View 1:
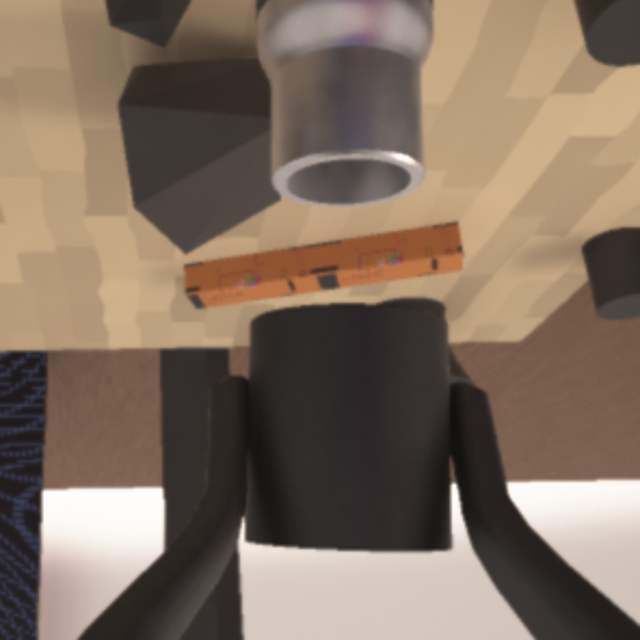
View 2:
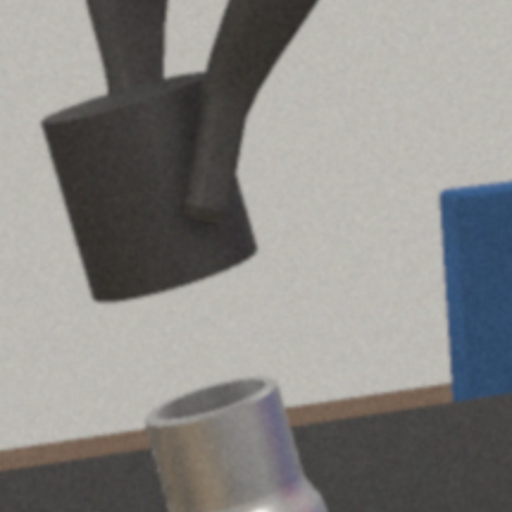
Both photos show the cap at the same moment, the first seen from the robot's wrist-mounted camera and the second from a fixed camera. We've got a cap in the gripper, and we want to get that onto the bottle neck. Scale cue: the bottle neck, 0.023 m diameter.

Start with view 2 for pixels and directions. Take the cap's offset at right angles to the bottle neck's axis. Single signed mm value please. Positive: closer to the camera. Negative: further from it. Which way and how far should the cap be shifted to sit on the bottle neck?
0.7
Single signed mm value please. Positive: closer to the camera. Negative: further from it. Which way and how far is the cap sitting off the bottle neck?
-0.7
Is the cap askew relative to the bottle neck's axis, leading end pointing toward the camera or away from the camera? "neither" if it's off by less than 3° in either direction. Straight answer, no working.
neither
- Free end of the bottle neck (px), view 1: [347, 183]
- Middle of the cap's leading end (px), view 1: [347, 324]
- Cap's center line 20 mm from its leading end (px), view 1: [347, 463]
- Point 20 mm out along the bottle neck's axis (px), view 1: [351, 312]
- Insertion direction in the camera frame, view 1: [0.00, -0.98, 0.19]
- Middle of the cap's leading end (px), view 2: [176, 275]
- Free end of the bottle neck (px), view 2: [210, 399]
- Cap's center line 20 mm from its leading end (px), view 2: [142, 161]
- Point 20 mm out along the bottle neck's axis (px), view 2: [179, 286]
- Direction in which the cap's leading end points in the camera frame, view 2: [0.26, 0.96, 0.10]
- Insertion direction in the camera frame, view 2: [0.24, 0.96, 0.12]
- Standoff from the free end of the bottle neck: 21.8 mm
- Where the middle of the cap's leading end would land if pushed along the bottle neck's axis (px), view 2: [209, 398]
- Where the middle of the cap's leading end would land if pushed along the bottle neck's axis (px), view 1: [343, 182]
